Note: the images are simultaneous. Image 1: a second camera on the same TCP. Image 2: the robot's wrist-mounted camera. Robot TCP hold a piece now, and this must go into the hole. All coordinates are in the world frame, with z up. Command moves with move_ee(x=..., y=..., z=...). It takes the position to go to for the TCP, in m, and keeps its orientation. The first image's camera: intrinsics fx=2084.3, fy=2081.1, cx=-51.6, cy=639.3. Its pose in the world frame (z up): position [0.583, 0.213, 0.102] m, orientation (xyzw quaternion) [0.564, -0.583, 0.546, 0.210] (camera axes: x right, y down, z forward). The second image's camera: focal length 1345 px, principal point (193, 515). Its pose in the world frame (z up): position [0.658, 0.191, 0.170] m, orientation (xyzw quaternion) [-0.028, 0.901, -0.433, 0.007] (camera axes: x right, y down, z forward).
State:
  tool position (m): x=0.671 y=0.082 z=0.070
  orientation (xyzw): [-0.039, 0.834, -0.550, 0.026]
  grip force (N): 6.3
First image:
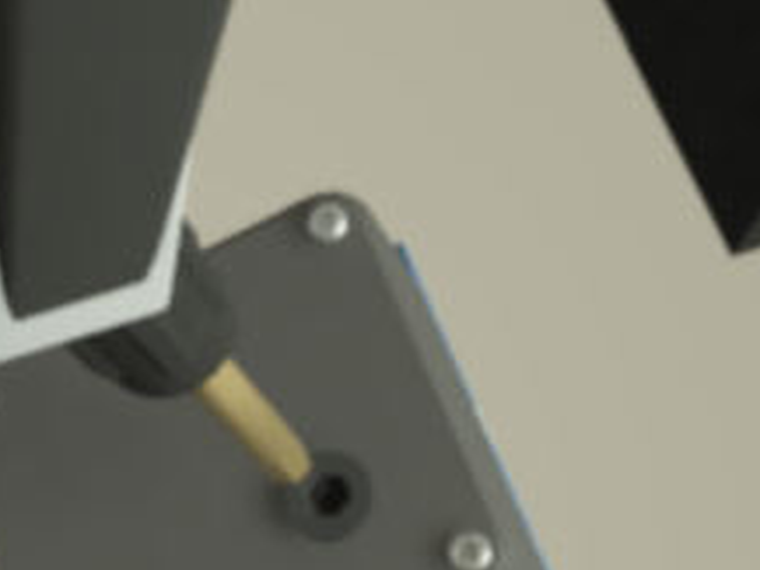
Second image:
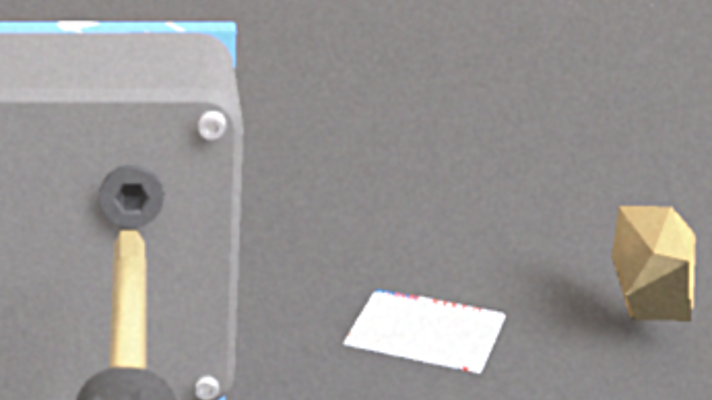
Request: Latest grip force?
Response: 6.3 N
